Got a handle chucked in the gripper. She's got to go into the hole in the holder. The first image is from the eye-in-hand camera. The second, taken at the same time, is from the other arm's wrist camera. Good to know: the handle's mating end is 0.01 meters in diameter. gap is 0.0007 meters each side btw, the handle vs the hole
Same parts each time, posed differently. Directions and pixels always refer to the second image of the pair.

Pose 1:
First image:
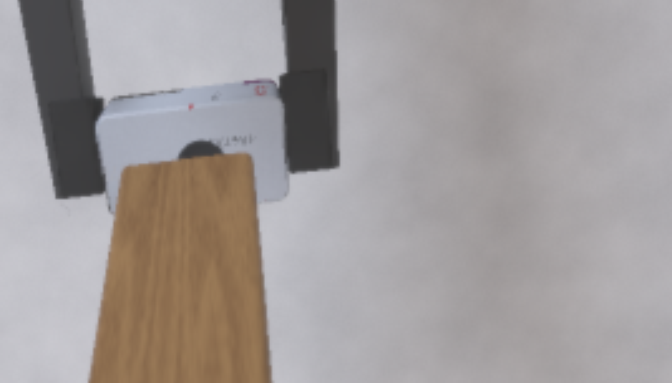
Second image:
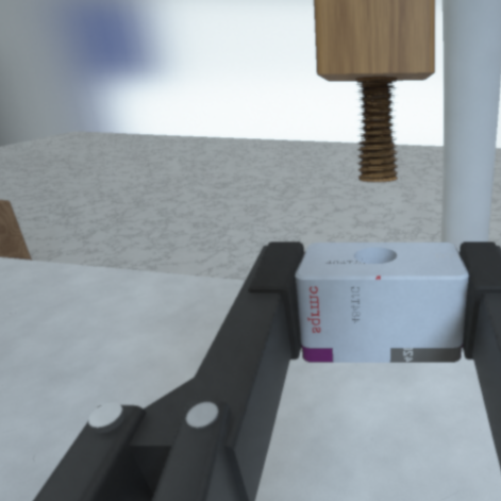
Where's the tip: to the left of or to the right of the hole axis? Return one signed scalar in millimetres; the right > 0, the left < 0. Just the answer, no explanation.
0.7
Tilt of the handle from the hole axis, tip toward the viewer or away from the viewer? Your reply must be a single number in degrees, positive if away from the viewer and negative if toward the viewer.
-5
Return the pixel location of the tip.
(378, 179)
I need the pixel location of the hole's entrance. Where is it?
(375, 255)

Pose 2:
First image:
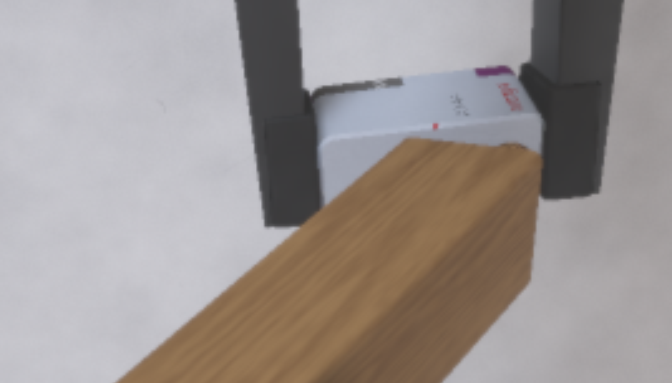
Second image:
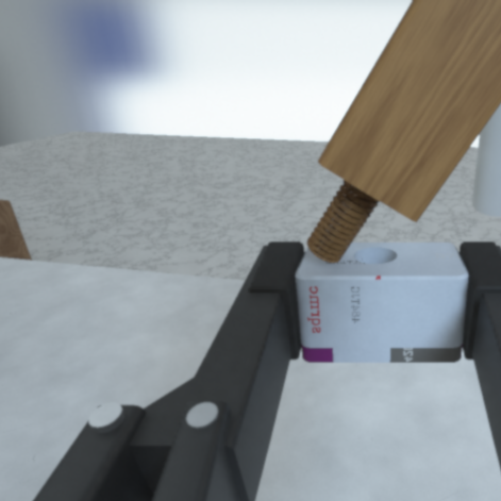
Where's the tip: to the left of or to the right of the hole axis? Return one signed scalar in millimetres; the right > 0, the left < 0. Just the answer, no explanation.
-13.3
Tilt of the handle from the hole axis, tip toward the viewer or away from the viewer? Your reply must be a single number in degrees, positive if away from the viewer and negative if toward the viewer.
9
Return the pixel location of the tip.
(323, 250)
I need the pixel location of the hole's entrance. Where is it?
(375, 255)

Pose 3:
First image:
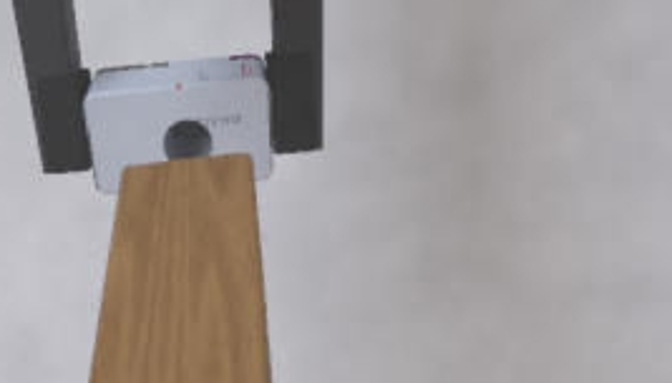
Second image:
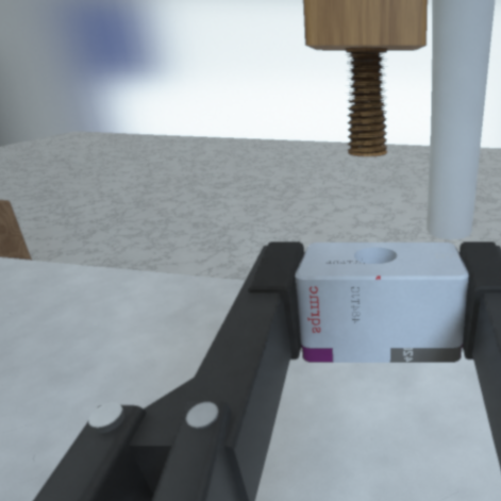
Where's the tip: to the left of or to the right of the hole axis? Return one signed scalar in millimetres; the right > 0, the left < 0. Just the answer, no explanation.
-1.8
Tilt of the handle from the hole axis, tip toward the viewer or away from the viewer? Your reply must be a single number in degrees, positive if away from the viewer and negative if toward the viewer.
0
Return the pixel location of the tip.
(367, 153)
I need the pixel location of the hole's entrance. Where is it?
(375, 255)

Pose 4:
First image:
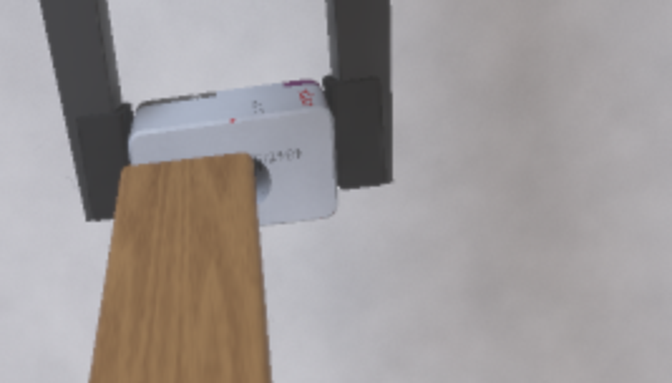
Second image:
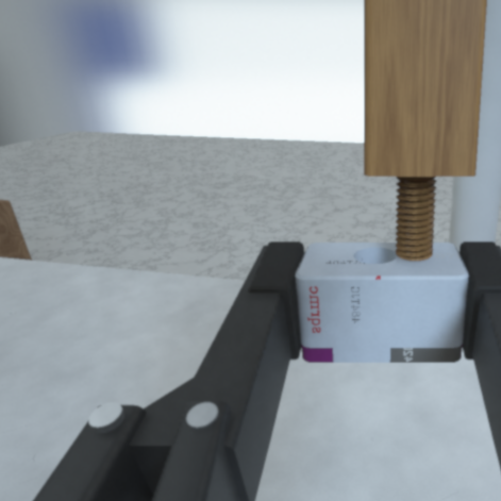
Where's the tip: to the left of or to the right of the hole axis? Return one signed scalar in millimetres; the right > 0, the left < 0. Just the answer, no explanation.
10.1
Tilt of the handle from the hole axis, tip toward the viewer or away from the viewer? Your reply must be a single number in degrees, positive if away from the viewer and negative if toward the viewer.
0
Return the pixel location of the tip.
(414, 254)
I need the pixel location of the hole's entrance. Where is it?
(375, 255)

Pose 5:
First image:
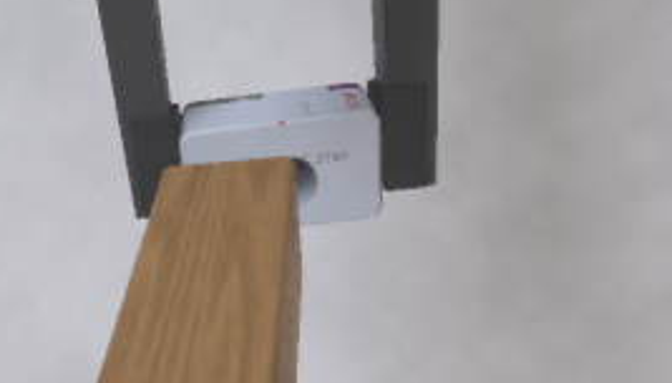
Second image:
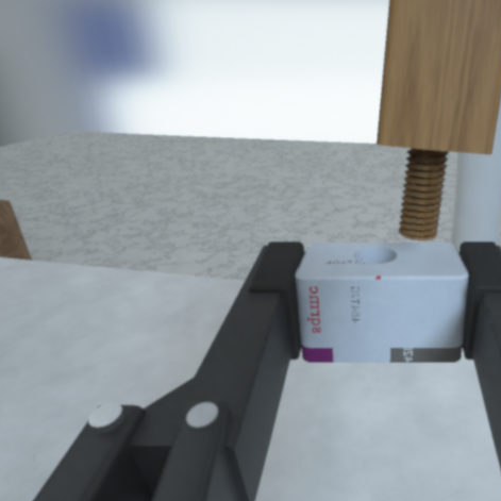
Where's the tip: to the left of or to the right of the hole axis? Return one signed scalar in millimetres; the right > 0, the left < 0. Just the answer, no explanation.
10.7
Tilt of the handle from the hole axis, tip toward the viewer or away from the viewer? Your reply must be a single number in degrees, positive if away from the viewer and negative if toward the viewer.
1
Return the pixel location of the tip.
(417, 234)
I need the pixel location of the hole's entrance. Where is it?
(375, 255)
